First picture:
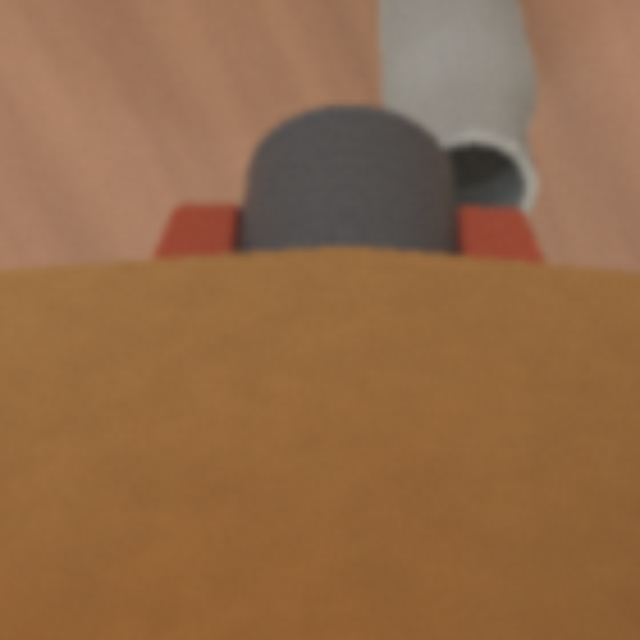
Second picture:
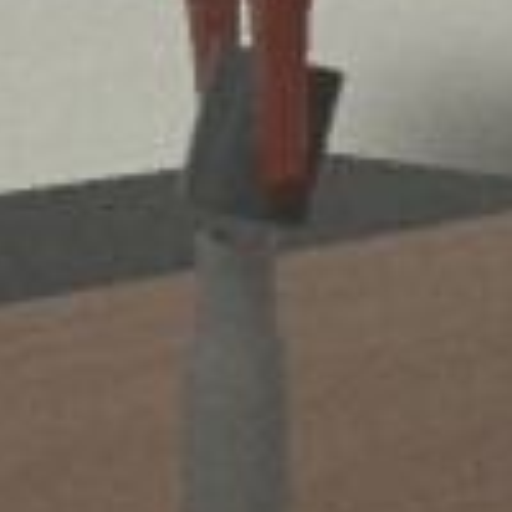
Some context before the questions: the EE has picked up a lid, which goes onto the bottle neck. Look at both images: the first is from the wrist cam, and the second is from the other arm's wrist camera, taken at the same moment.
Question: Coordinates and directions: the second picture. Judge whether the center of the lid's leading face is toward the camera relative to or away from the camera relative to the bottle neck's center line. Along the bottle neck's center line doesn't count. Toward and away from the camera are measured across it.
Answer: toward
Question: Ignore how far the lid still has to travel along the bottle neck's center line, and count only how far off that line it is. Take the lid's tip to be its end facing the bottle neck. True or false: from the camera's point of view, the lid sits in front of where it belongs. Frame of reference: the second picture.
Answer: True
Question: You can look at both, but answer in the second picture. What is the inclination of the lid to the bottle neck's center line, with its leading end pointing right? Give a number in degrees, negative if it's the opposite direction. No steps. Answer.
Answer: -14.2
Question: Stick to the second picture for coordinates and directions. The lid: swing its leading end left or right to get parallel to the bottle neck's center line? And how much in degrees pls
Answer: 14.2° right
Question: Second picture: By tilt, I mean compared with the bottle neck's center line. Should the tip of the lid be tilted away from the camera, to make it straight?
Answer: Yes
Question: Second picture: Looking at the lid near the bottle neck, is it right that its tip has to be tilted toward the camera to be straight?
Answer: No
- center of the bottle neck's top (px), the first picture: x=472, y=190
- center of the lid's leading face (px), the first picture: x=350, y=183
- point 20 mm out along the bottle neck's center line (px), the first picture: x=489, y=318
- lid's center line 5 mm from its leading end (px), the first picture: x=349, y=226
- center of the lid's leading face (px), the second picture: x=240, y=211
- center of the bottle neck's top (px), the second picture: x=236, y=236
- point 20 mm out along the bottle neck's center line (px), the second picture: x=237, y=75
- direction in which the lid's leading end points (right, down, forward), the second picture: [-0.24, 0.92, 0.32]
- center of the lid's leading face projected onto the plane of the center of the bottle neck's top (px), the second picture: x=240, y=251
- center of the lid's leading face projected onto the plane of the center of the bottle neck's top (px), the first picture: x=350, y=155
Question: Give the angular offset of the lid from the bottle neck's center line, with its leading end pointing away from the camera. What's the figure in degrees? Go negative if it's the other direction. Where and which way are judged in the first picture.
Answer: -14.9
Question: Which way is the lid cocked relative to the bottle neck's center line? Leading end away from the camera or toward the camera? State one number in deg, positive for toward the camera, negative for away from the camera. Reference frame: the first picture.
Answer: +14.9
